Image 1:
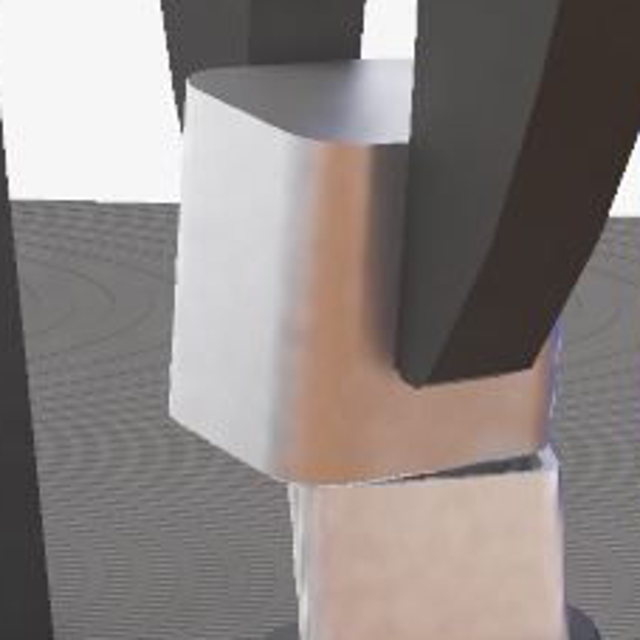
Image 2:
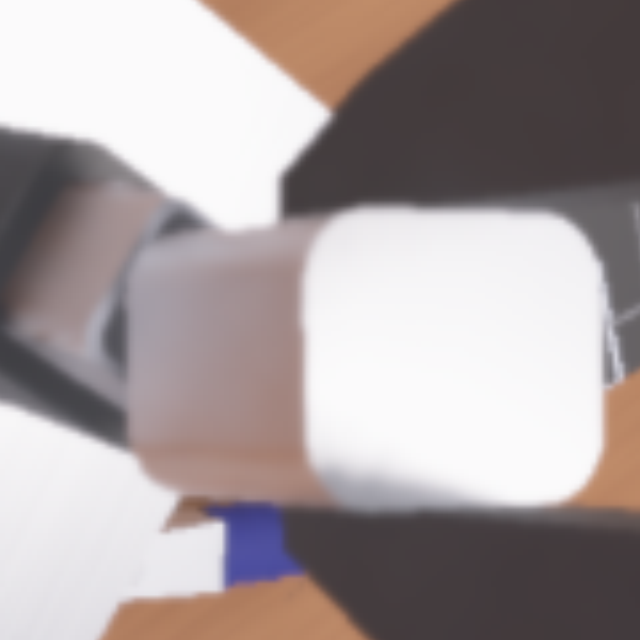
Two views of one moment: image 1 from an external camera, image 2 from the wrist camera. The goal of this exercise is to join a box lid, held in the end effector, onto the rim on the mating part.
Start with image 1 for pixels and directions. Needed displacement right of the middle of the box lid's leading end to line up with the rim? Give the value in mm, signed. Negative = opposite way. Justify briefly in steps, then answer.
Leading end at (360, 427), rim at (421, 458)
Gap along the axis ≈ 3.0 mm
Pushed straight on, it lands at (363, 462)
Its miss has a component of 58.6 px left
Scale that way ≈ 11.95 px/mm
Offset = 58.6 / 11.95 = 4.9 mm
Answer: 4.9
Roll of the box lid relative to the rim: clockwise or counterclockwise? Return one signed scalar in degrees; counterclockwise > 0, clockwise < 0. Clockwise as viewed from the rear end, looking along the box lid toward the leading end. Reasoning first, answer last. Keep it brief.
Across its leading end, its midline runs from (217, 449) to (494, 407)
Matched to the rim, that would run from (190, 418) to (526, 437)
So it's rolled about 30° counterclockwise
Answer: 30
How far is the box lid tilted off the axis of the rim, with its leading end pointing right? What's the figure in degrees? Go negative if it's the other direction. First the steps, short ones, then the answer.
Leading end at (360, 427)
20 mm back along its center line: (379, 197)
If it were straight, that would be at (344, 189)
The difference has a component of 34.0 px right
At about 12.34 px/mm, that's 34.0 / 12.34 = 2.8 mm
Its rear end leans asin(2.8 / 20) = 8° that way, so its leading end points left
Answer: -8
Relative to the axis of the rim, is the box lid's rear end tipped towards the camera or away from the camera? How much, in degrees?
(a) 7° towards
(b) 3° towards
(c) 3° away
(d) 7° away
a
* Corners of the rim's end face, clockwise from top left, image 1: (284, 446), (538, 428), (564, 471), (296, 490)
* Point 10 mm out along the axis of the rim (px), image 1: (414, 342)
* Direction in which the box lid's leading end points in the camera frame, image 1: [-0.14, 0.90, 0.41]
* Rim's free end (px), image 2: (210, 328)
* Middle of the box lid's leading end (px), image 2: (266, 362)
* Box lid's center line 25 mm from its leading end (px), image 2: (436, 359)
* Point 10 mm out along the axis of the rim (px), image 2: (275, 347)
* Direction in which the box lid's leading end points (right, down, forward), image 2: [-0.54, 0.01, 0.84]
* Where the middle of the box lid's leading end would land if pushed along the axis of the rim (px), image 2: (247, 356)
